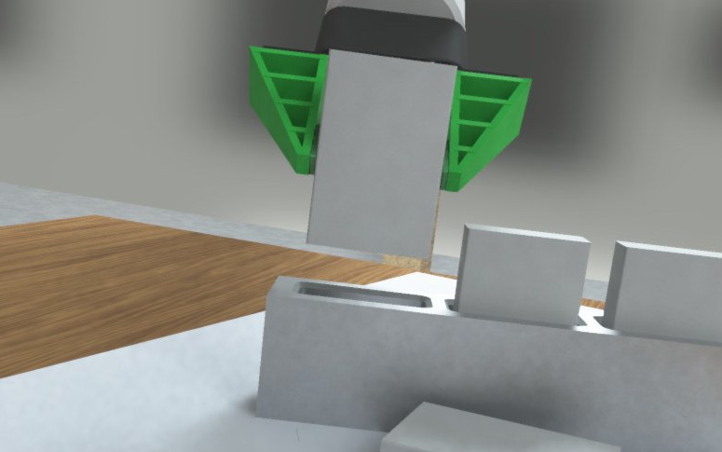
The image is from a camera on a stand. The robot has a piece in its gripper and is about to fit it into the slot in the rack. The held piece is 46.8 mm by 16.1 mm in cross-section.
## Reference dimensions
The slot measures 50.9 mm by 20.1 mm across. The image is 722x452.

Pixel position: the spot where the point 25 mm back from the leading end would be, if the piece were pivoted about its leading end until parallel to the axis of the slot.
(375, 183)
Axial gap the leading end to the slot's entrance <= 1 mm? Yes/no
No
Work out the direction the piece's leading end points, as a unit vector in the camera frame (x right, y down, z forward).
[-0.13, 0.97, 0.19]
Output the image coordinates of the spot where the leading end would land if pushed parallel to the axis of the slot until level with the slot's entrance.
(362, 296)
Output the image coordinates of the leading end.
(367, 248)
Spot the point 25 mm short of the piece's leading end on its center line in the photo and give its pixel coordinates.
(376, 184)
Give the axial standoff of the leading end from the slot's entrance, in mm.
18.8 mm
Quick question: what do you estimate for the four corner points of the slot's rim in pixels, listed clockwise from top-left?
(300, 282), (425, 296), (428, 307), (295, 292)
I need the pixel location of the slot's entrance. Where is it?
(362, 294)
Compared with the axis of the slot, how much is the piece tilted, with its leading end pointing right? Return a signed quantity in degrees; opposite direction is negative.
-1
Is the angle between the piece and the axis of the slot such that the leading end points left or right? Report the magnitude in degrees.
Left, 1°
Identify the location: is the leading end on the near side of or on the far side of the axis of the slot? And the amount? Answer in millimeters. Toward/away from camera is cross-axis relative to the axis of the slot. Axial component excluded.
Near side, 3.0 mm
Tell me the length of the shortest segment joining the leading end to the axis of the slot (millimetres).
3.0 mm
